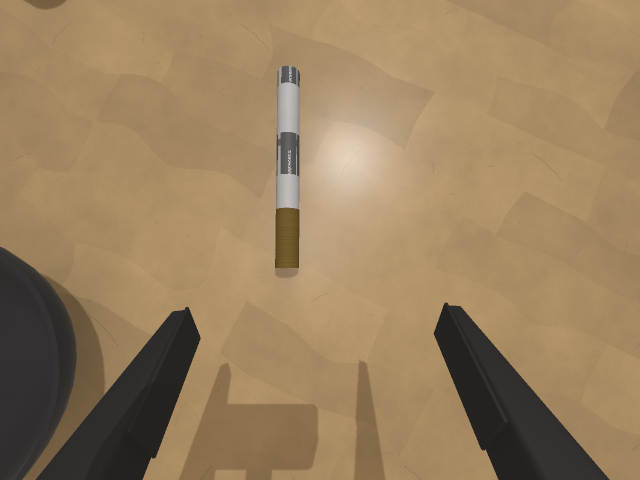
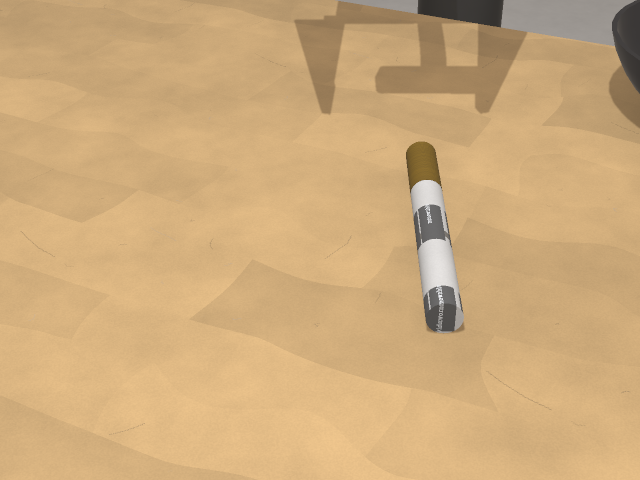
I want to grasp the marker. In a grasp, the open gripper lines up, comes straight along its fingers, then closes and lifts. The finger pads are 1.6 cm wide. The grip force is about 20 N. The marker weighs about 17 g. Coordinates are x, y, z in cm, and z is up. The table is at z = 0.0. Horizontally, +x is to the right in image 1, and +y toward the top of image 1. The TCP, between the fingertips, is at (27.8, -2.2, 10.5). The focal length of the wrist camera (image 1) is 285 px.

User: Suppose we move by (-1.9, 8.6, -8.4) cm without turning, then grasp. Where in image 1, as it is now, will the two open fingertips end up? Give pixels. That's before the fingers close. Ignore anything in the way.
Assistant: (226, 163) and (351, 161)

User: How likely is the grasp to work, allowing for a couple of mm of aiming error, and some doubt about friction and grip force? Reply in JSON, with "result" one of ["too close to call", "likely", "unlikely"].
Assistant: {"result": "unlikely"}

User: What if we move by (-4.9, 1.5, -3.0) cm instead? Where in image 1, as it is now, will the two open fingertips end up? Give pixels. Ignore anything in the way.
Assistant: (114, 274) and (299, 271)

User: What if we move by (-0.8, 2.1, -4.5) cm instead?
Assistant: (219, 260) and (383, 258)

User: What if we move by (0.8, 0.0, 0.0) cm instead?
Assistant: (218, 322) and (461, 318)

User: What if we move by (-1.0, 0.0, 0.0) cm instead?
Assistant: (166, 323) and (409, 318)
